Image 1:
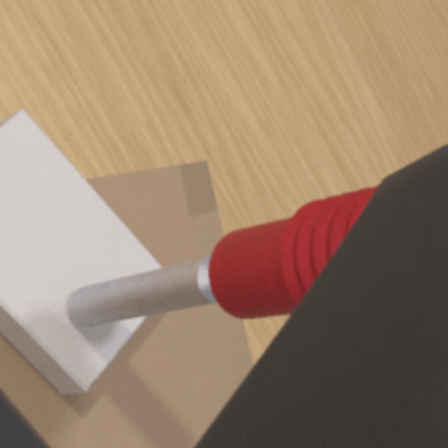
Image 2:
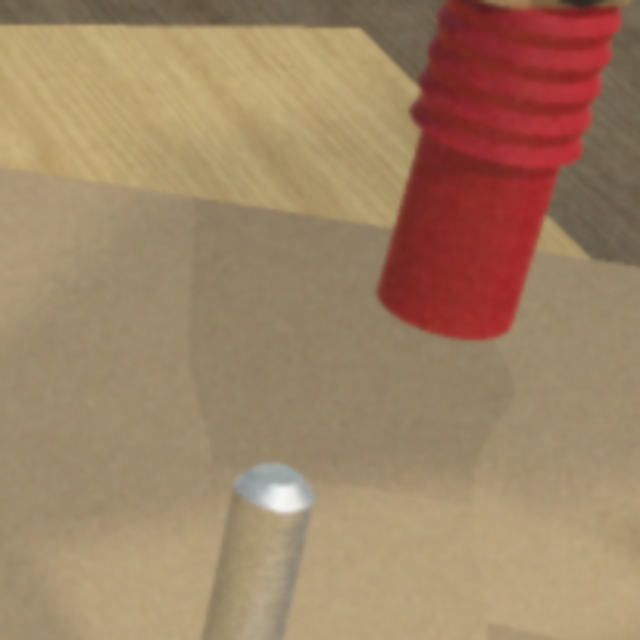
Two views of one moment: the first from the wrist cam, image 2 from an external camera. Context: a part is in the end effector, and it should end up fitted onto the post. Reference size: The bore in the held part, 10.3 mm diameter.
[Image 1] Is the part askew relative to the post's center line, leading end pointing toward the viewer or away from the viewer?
away
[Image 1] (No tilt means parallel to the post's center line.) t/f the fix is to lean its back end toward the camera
false
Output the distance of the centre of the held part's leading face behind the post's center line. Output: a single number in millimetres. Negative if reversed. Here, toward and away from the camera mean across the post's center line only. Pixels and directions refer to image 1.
-14.2
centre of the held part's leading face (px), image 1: (245, 273)
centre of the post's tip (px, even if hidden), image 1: (222, 277)
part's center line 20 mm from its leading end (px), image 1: (320, 260)
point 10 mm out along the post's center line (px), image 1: (254, 270)
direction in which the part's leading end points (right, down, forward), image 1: [-0.72, 0.23, 0.66]
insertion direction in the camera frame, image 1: [-0.74, 0.25, 0.62]
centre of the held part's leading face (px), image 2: (443, 309)
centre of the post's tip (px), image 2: (278, 474)
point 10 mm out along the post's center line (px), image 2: (294, 399)
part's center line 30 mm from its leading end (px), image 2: (515, 62)
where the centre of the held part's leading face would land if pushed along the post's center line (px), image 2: (399, 497)
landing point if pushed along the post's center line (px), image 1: (164, 290)
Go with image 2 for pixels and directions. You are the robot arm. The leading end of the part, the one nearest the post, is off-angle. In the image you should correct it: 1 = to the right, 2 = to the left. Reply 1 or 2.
1
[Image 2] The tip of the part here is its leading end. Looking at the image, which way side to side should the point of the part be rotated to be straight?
Right
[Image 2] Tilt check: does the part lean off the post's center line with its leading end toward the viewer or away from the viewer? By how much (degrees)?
toward, 1 deg
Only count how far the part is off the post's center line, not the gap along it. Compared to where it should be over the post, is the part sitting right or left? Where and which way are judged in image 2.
right
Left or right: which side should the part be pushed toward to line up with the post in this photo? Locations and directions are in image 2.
left
